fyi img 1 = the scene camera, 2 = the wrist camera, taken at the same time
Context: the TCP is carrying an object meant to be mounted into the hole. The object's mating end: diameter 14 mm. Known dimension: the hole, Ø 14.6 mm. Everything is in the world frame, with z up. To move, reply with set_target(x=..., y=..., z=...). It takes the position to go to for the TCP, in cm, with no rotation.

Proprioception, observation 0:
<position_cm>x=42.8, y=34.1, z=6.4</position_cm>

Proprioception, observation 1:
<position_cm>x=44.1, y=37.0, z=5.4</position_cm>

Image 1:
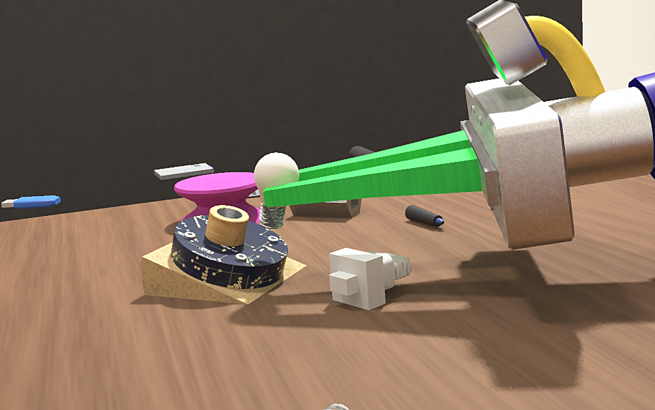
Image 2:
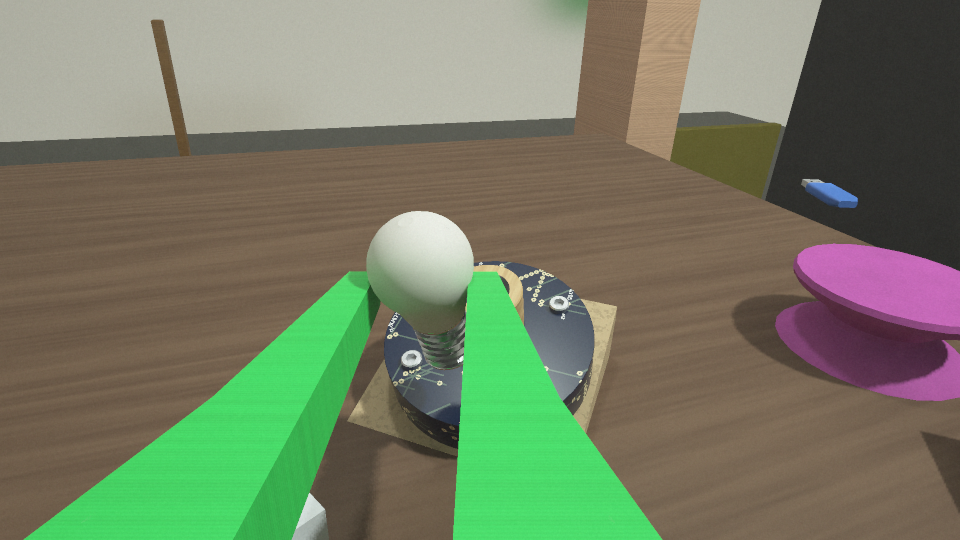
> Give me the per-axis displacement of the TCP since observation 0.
x=1.3, y=2.9, z=-1.0
